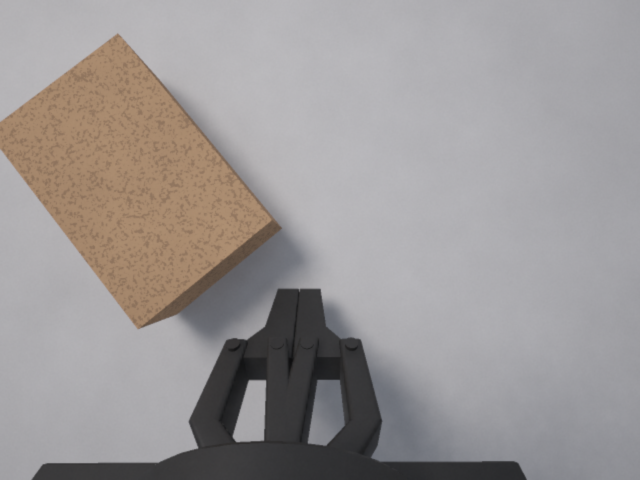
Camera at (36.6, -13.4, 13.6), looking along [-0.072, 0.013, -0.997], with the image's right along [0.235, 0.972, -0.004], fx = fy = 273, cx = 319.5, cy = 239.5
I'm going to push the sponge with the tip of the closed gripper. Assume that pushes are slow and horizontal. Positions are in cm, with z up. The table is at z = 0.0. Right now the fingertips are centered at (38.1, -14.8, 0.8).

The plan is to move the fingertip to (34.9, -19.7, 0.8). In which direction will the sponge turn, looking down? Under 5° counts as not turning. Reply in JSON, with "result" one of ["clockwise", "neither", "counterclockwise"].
{"result": "clockwise"}
